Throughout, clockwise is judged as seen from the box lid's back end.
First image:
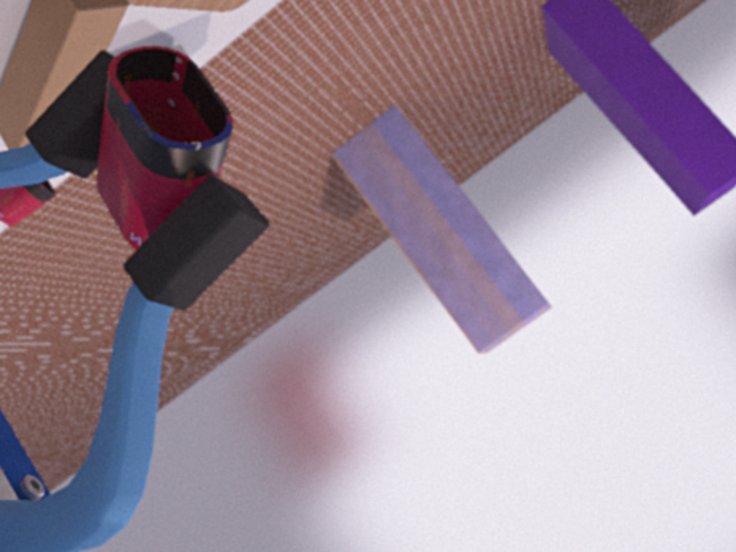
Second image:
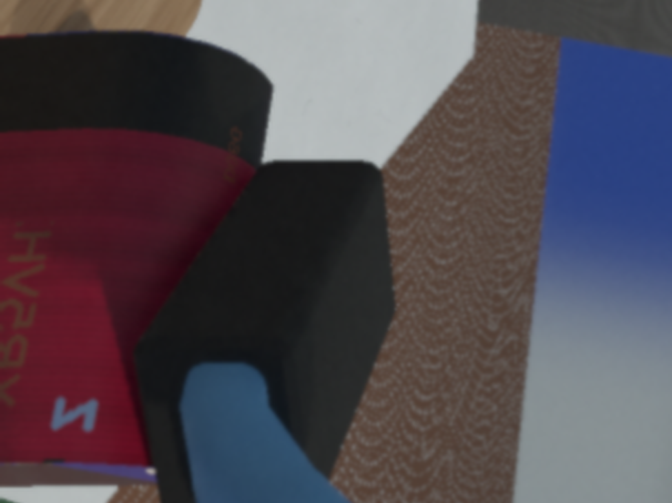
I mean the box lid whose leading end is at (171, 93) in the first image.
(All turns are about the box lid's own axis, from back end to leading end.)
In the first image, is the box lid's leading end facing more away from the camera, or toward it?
Toward

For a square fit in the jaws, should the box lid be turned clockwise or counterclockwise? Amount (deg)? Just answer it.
Clockwise, 7.1 deg
